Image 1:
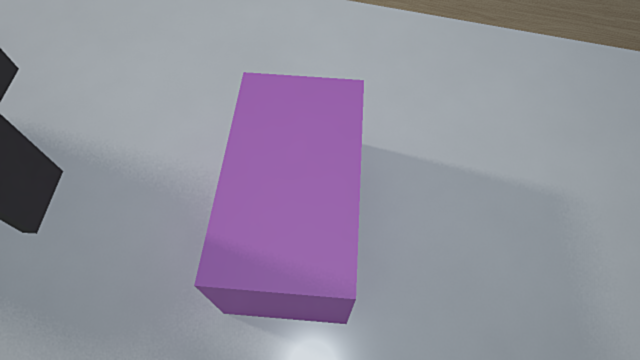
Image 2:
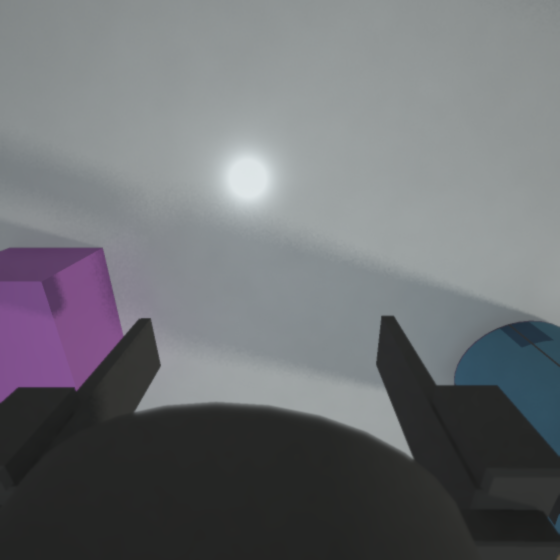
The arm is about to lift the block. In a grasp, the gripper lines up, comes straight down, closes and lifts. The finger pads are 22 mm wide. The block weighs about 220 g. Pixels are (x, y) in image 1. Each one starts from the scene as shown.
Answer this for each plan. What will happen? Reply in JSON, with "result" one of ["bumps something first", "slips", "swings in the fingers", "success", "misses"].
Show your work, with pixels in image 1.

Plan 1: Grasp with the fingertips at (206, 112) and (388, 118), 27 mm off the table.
Way in: clear.
The fingers overlap it by 21 mm from their tips.
Width at the pads: 53 mm
Once gripped, the pads press on it head-on.
Weight: about 220 g
Center of mass: (294, 196), 42 mm horizontally from the middle of where it's gripped
The pads can hold that.
Answer: {"result": "success"}

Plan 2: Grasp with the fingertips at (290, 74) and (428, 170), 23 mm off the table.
Way in: clear.
The fingers overlap it by 25 mm from their tips.
They meet a corner or a slope.
That's too steep for friction to hold.
Answer: {"result": "slips"}

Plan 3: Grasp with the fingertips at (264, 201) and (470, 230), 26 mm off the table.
Way in: a finger hits the block at (253, 150).
Answer: {"result": "bumps something first"}

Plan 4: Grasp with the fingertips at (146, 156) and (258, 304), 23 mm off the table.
Way in: a finger hits the block at (263, 291).
Answer: {"result": "bumps something first"}

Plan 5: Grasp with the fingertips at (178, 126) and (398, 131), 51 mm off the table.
Way in: clear.
Between the pads: nothing. They close 3 mm short of it.
Answer: {"result": "misses"}

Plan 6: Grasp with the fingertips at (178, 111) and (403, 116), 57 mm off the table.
Way in: clear.
Between the pads: nothing. They close 9 mm short of it.
Answer: {"result": "misses"}
